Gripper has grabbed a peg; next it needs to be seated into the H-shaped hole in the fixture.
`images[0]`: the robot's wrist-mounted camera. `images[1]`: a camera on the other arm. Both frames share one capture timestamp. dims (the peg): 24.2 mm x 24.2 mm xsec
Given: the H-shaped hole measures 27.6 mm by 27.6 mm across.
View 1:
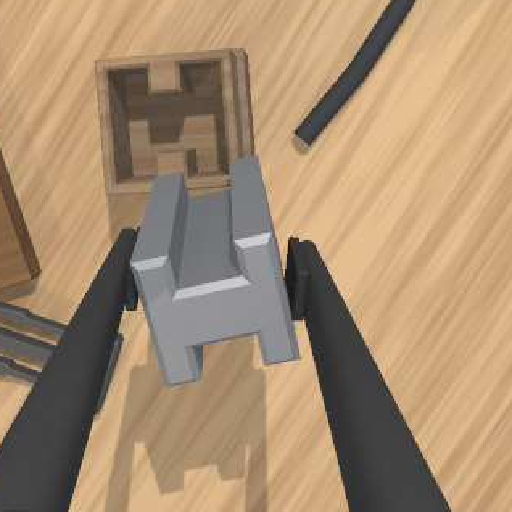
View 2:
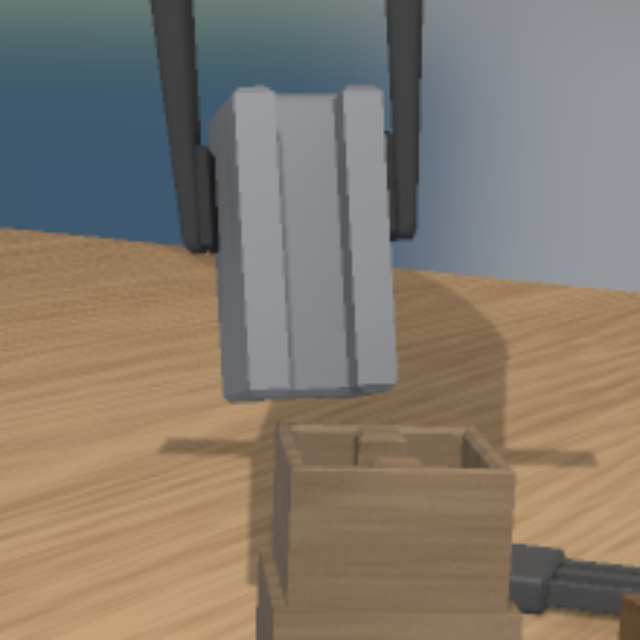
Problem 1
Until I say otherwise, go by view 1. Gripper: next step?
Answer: Tilt the peg's rear end 5° to the left and 13° toward the top of the picture, pivoting on its tip. Roll it 8° clockwise, as seen from its rear end. Move the peg 12.6 mm to the left and 21.1 mm toward the top of the picture. Then push it straight in.
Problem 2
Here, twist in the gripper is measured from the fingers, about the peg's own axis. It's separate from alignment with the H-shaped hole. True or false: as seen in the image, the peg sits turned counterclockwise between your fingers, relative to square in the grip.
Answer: True
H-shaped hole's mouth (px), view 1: x=167, y=122
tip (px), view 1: x=218, y=212
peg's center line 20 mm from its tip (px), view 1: x=217, y=246
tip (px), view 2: x=307, y=397
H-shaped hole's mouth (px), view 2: x=389, y=445
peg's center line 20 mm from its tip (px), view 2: x=301, y=277
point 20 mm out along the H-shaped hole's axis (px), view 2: x=396, y=317
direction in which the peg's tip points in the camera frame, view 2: [0.05, 1.00, 0.02]
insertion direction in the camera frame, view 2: [-0.03, 0.97, 0.24]
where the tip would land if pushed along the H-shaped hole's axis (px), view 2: x=307, y=416
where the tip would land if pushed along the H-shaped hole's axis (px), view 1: x=219, y=210
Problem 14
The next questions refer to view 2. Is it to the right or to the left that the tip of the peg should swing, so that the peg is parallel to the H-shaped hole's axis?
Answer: left
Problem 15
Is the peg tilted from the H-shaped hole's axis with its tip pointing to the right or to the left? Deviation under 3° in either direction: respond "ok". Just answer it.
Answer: right
